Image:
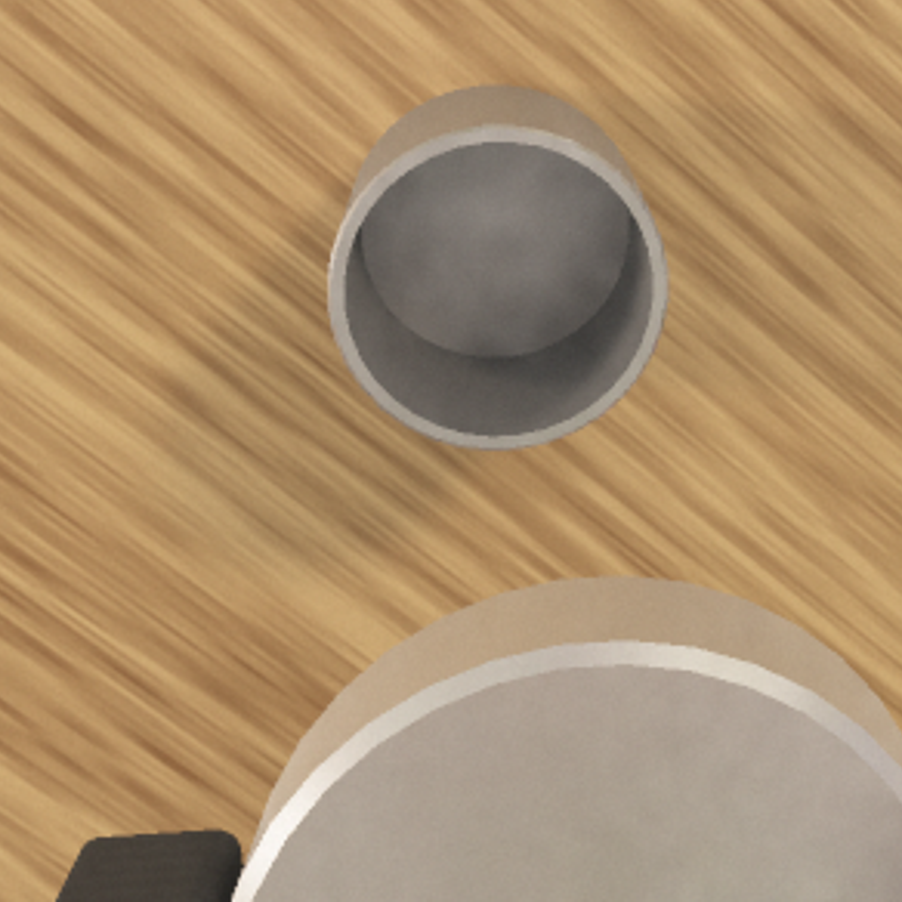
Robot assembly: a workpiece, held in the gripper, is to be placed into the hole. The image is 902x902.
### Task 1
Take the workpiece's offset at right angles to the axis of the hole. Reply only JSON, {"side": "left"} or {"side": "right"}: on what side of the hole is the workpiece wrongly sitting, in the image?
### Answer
{"side": "right"}
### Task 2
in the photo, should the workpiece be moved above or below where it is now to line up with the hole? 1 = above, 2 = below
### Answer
1
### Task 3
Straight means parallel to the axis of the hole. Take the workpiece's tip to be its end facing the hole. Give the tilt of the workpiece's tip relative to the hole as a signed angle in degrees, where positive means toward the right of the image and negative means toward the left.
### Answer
+3°
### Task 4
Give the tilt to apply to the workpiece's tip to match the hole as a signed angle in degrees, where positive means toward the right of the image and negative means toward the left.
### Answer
-3°
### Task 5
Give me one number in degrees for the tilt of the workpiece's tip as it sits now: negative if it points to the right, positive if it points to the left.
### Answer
-3°
